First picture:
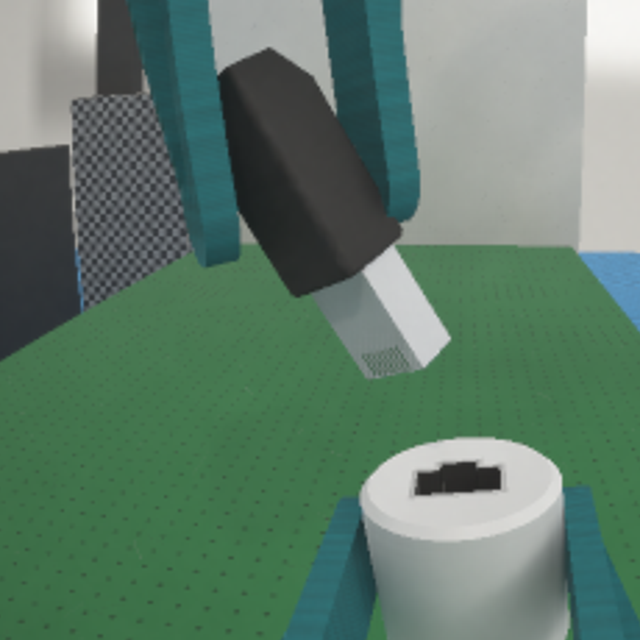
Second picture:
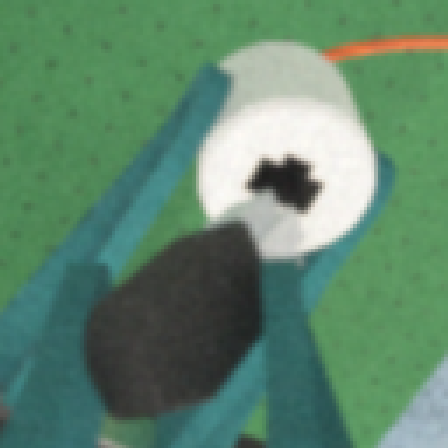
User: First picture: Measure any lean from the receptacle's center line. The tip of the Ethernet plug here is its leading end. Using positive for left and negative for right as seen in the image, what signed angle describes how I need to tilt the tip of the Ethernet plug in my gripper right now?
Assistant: 25°
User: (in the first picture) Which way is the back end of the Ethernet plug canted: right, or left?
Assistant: It's canted left.
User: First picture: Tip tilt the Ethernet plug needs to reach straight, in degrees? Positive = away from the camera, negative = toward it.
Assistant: -2°
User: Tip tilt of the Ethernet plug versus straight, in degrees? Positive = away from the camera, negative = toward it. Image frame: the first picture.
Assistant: +2°
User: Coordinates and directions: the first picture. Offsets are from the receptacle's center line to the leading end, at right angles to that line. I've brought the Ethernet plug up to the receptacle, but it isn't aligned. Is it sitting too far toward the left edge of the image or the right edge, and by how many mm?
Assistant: The left edge, 5 mm
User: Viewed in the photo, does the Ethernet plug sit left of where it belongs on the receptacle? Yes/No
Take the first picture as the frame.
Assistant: Yes
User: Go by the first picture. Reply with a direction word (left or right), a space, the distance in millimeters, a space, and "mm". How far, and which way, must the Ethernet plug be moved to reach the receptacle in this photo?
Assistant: right 5 mm
